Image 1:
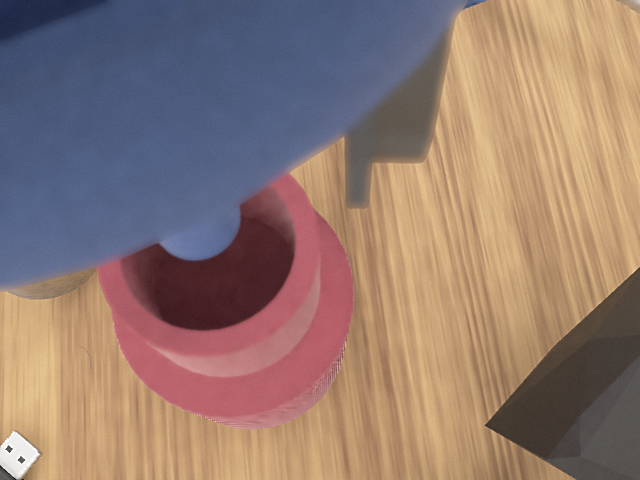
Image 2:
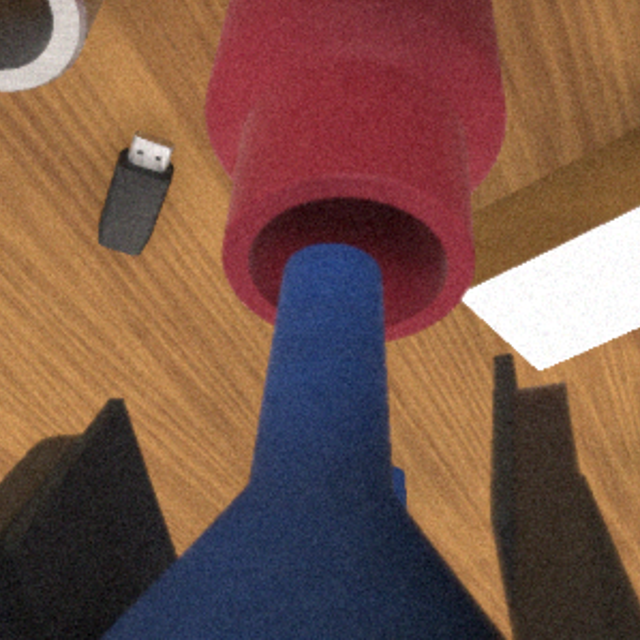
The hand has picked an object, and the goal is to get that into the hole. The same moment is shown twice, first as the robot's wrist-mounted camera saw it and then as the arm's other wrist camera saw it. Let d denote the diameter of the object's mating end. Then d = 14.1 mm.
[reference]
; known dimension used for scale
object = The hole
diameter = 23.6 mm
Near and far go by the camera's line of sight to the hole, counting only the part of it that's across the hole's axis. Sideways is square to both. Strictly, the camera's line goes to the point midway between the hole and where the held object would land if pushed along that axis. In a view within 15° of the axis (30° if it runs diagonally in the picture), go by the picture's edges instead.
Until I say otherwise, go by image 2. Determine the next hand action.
It's lined up and straight, so guide it straight in.
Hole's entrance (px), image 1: (207, 243)
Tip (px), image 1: (196, 218)
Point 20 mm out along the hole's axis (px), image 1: (176, 183)
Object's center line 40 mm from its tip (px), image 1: (98, 23)
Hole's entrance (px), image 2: (347, 269)
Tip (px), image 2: (332, 277)
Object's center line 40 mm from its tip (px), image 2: (315, 606)
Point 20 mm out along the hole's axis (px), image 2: (341, 410)
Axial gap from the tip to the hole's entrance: 3 mm
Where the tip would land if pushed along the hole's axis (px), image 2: (334, 257)
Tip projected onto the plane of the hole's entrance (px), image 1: (201, 226)
